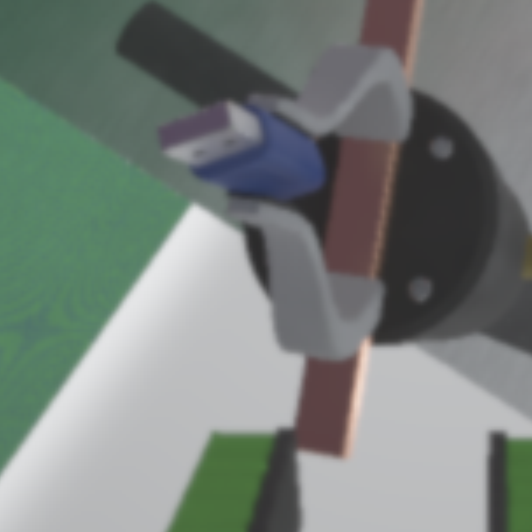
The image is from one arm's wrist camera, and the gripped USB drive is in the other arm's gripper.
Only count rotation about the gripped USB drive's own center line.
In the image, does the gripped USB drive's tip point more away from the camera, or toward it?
toward
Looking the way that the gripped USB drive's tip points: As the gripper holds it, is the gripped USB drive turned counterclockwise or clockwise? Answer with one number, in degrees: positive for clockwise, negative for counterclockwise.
26
